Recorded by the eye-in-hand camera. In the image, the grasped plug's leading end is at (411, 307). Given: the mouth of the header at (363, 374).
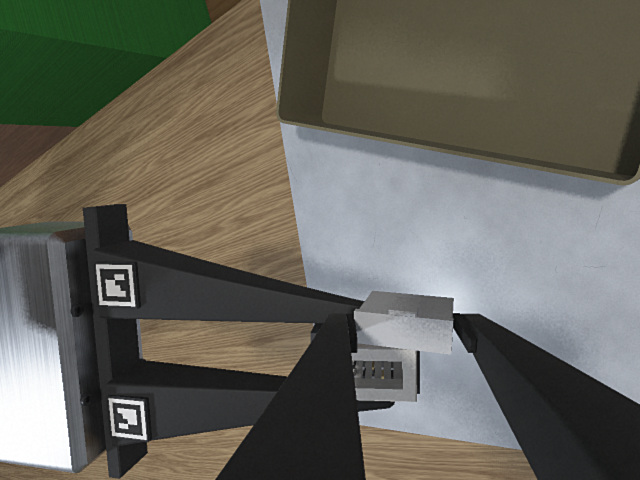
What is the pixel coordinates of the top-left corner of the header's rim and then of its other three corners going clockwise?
(323, 359), (402, 361), (403, 389), (324, 387)
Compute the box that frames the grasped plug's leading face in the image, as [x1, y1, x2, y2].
[372, 290, 454, 325]
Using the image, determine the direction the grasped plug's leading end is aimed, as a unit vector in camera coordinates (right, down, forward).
[0.30, -0.19, 0.93]
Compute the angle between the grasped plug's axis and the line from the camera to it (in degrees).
20°
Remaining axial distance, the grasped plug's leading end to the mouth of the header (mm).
2.3 mm
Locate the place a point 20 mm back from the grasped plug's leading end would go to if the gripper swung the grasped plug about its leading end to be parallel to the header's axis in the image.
(415, 328)
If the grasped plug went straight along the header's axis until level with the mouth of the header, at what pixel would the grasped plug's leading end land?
(411, 305)
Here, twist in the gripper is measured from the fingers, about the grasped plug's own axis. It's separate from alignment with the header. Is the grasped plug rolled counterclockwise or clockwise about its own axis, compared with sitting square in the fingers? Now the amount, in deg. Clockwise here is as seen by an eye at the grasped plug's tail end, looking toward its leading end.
0°
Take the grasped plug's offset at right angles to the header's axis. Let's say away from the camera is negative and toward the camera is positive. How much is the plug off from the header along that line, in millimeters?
+22.9 mm
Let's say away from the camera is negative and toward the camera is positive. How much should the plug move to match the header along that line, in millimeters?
-22.9 mm
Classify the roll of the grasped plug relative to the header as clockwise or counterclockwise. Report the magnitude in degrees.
Clockwise, 3°
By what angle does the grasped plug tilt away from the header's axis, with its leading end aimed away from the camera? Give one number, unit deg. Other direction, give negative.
-3
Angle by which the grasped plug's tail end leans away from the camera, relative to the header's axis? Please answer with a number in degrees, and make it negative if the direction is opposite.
3
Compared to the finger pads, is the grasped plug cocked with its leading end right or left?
Right
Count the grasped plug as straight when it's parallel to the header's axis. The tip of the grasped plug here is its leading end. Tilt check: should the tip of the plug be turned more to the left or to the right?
left
